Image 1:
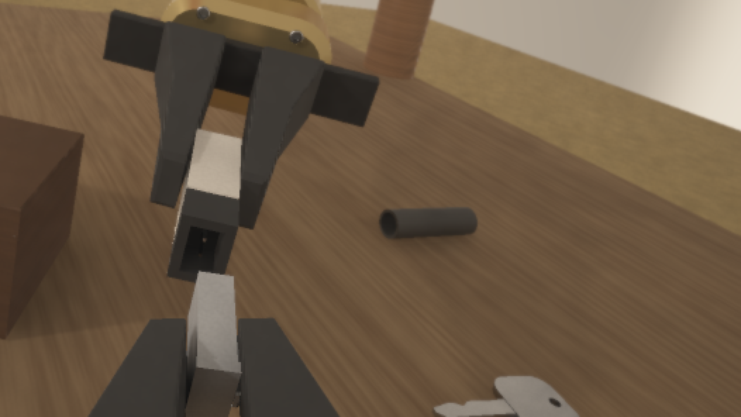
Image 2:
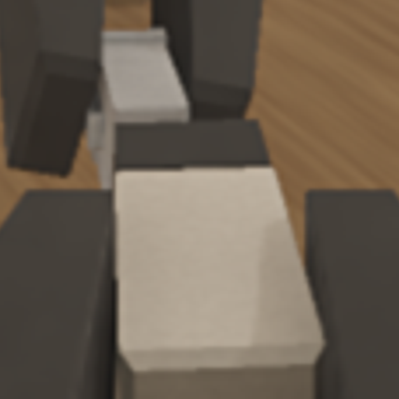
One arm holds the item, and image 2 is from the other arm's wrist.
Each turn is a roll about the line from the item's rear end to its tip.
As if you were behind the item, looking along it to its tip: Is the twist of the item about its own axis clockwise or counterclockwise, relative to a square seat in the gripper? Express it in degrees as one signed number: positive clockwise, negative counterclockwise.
+11
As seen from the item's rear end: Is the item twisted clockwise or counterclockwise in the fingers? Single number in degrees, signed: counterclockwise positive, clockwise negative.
-11
